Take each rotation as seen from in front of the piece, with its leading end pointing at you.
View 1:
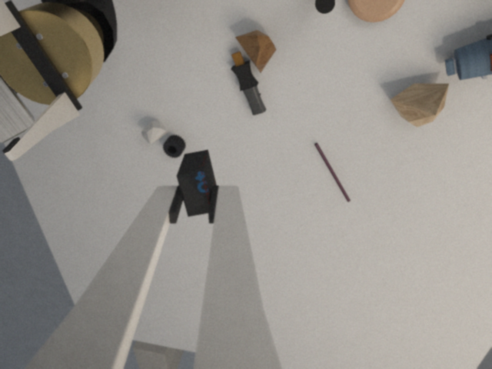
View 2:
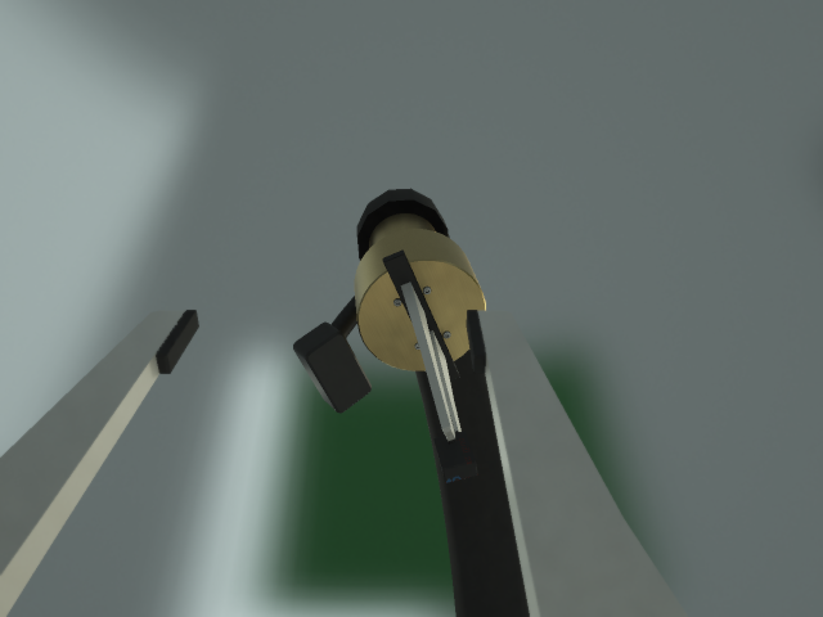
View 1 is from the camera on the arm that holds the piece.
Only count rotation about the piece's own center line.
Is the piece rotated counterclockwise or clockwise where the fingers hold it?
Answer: clockwise

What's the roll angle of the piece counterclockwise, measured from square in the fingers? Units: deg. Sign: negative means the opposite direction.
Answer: -10.6
